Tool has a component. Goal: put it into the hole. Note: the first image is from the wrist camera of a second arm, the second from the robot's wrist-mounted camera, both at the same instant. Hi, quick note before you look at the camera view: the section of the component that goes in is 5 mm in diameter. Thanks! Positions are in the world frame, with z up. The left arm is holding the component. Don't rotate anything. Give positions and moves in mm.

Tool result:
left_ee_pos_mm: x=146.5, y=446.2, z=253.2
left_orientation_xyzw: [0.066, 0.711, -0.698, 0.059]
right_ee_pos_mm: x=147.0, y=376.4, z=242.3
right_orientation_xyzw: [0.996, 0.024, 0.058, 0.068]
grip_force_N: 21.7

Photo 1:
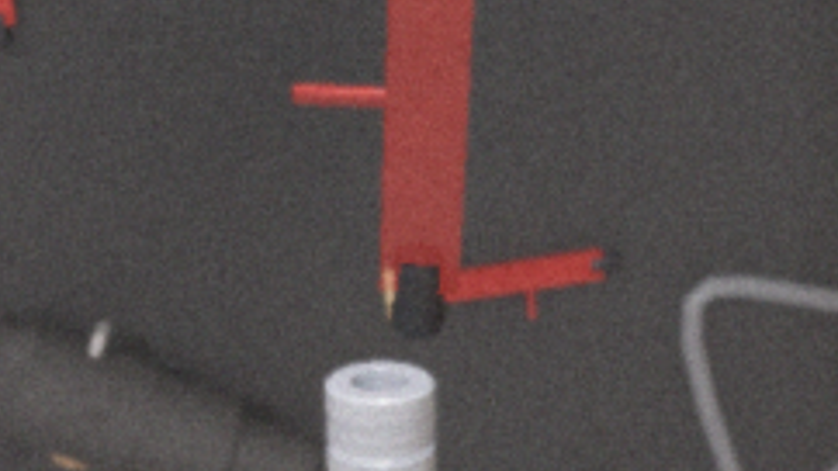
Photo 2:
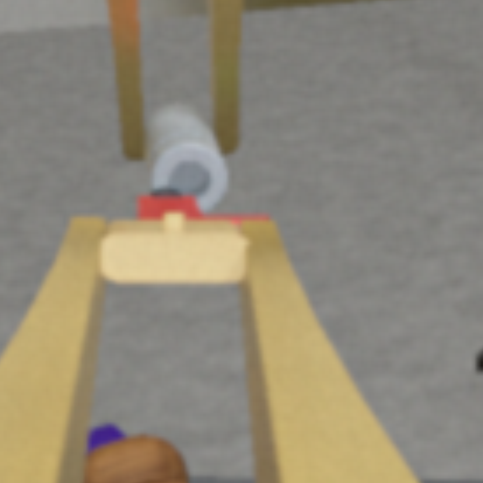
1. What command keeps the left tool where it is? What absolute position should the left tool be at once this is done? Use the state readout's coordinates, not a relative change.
x=146.5, y=446.2, z=253.2
